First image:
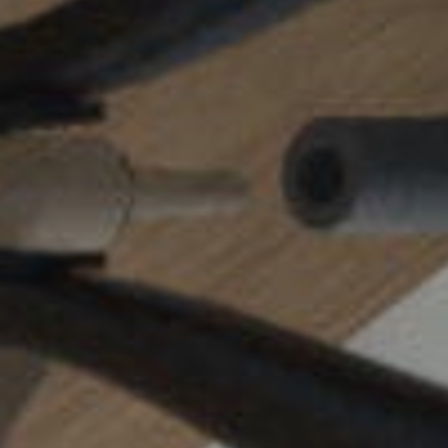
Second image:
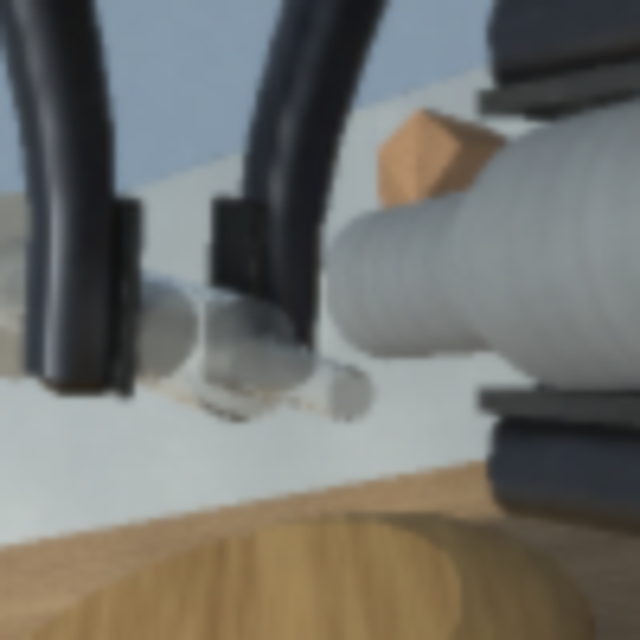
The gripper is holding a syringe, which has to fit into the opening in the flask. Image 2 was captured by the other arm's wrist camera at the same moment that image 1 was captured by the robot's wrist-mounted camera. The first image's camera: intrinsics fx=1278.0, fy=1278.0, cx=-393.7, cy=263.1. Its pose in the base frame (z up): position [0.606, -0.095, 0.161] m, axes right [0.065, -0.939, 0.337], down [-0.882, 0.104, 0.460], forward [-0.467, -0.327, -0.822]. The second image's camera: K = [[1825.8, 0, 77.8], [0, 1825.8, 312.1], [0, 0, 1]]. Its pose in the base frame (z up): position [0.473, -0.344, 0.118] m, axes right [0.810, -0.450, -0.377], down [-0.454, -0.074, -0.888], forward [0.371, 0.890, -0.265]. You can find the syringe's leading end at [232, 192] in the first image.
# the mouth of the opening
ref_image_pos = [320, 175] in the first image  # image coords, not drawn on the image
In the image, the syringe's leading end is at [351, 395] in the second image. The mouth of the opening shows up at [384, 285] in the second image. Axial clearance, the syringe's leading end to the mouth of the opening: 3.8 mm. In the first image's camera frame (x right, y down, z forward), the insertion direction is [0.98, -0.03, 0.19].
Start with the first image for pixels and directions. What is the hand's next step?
Tilt the syringe's rear end 11° away from the viewer, pivoting on its tip. Shift the syringe 1.7 mm toward the top of the picture and 9.3 mm toward the viewer. Then push it straight in.
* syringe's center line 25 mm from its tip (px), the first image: [62, 192]
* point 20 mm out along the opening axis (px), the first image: [156, 178]
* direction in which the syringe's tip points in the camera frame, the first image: [0.93, -0.02, 0.38]
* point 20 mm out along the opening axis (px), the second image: [272, 301]
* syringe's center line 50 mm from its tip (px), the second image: [126, 321]
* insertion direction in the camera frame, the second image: [0.38, -0.07, -0.92]
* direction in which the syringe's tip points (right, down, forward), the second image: [0.37, 0.12, -0.92]
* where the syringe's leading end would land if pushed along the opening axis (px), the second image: [374, 394]
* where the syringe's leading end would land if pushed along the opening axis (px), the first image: [261, 192]
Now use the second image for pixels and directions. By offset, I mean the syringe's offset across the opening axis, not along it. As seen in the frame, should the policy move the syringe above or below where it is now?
Above
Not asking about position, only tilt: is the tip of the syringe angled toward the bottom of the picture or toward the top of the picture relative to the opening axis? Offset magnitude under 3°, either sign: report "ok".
down
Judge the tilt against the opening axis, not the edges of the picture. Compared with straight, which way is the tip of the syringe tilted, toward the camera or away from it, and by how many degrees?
Toward the camera, 2°
